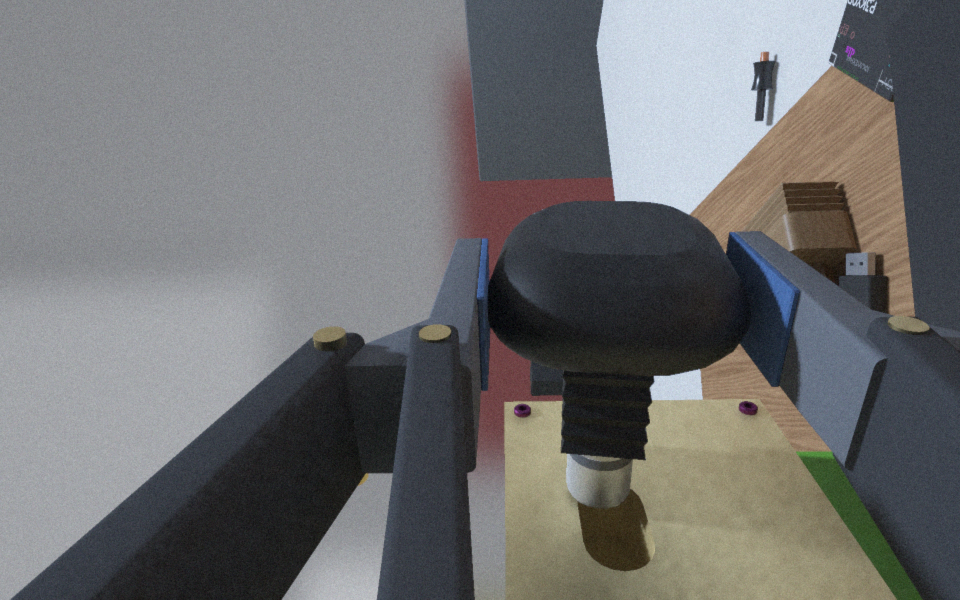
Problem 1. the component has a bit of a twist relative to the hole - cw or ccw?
cw

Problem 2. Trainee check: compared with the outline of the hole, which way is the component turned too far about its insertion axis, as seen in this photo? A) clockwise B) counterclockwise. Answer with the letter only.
A

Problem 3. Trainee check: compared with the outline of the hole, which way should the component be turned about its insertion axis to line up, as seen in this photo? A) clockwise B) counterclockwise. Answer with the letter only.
B

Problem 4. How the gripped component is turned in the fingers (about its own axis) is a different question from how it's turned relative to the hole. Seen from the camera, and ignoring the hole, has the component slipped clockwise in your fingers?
Yes

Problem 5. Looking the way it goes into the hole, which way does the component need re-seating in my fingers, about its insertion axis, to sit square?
Counterclockwise

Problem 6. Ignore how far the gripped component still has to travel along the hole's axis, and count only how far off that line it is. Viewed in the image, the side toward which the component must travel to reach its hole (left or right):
Right

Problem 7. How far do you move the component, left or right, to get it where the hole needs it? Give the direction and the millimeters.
5 mm right

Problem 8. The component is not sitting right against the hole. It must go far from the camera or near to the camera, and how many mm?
Near to the camera, by 15 mm.
